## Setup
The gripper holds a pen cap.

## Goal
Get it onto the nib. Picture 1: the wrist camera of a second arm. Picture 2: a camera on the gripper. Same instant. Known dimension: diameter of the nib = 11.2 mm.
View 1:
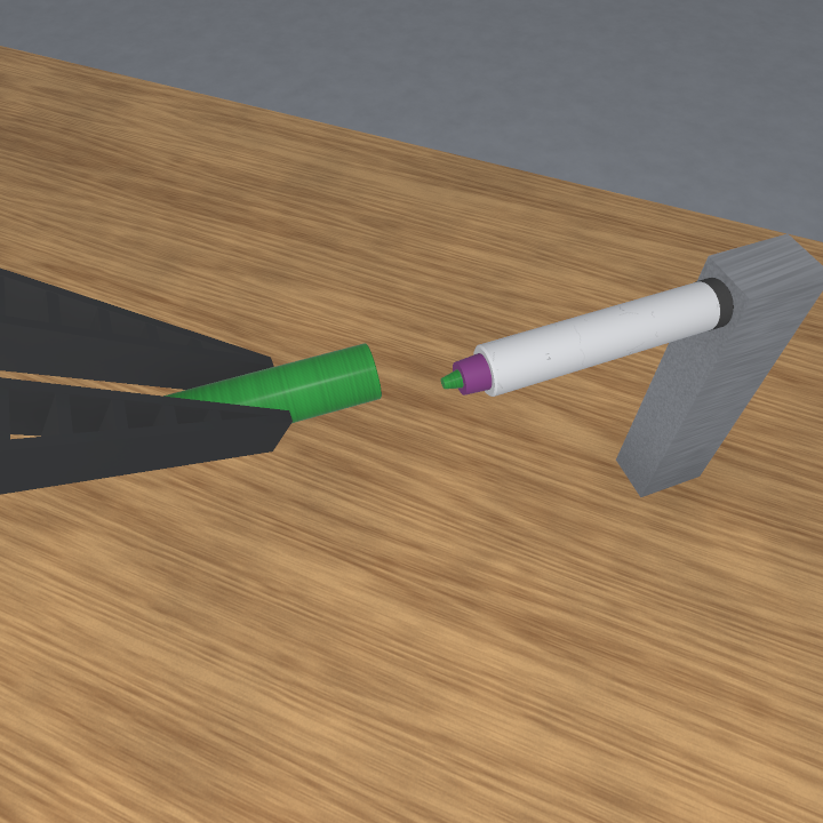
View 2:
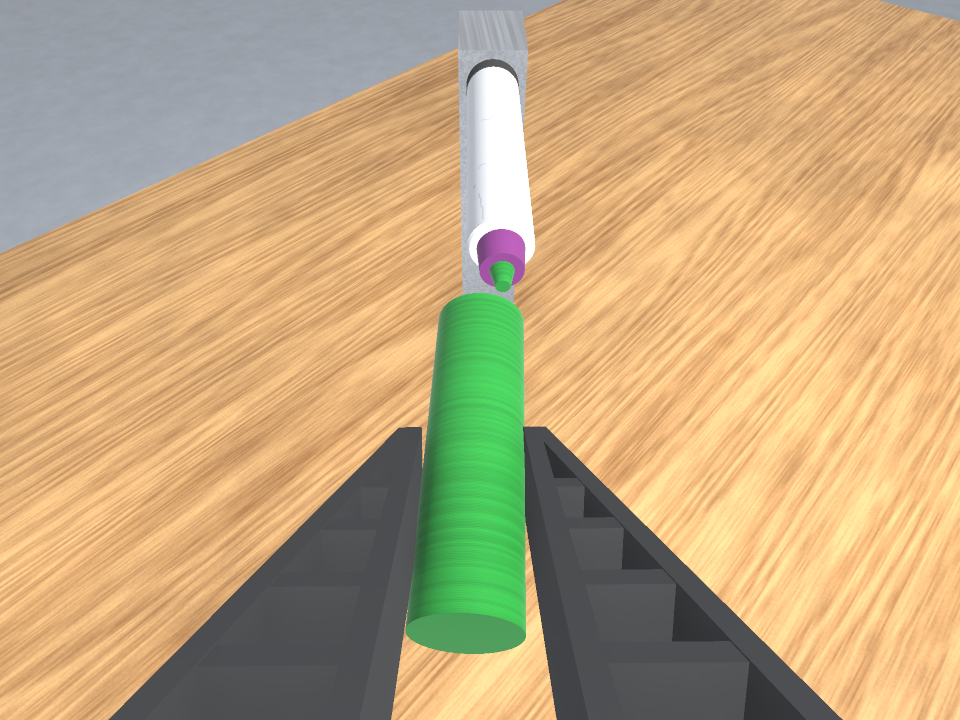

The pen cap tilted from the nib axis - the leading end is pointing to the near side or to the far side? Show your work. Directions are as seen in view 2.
If it were straight, the pen cap would be seen about 45° from end-on
It's seen about 47° from end-on
Its rear end leans 47 - 45 = 2° to the far side, so its leading end points to the near side
=> near side
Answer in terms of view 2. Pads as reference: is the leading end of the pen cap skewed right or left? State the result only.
right
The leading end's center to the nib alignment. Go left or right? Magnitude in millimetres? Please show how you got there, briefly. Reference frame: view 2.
Leading end at x=481, y=322, nib at x=502, y=286
Gap along the axis ≈ 19.2 mm
Pushed straight on, it lands at x=480, y=257
Its miss has a component of 21.8 px left
Scale that way ≈ 4.71 px/mm
Offset = 21.8 / 4.71 = 4.6 mm
=> 4.6 mm right
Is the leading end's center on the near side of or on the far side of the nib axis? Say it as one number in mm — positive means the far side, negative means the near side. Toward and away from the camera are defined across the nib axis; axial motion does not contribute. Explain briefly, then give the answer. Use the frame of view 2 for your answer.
View 2: leading end at x=481, y=322, nib at x=502, y=286
View 1: leading end at x=373, y=370, nib at x=442, y=383
Let g be the gap along the axis, d the offset away from view 2's camera, and s the offset to the right in view 2
s ≈ -4.6 mm
In view 2 it looks 6.5 mm out along the axis: 0.67 g + 0.74 d + 0.02 s = 6.5
In view 1 it looks 17.5 mm out along the axis: 0.96 g + 0.21 d - 0.17 s = 17.5
Solving: g = 19.3 mm, d = -8.6 mm
=> -8.6
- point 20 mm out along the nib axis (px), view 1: x=377, y=403
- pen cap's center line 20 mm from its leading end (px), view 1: x=303, y=389
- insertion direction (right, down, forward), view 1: [0.93, -0.28, 0.22]
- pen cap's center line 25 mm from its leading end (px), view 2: x=475, y=433
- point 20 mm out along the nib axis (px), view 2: x=506, y=354
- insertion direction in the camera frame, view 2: [-0.01, -0.73, 0.69]
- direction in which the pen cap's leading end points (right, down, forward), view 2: [0.04, -0.75, 0.66]
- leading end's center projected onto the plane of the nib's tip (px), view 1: x=437, y=352
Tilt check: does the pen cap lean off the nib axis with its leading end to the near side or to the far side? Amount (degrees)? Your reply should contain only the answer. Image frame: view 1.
3° to the near side
